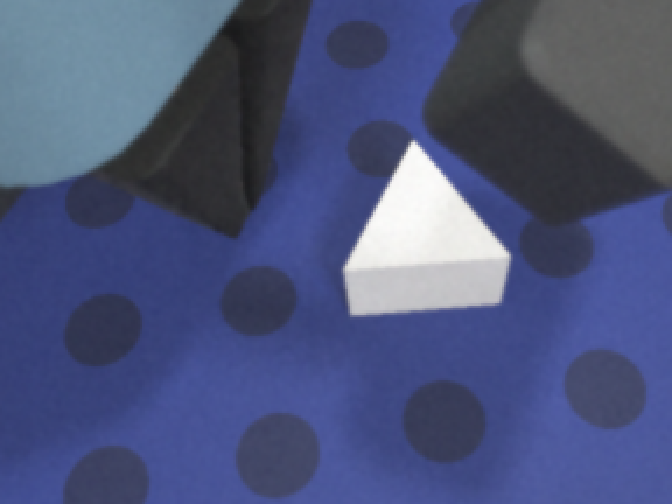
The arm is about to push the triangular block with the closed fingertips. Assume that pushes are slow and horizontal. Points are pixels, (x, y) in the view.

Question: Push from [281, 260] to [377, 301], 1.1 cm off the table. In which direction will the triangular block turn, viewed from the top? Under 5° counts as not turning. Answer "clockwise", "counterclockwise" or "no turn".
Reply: counterclockwise
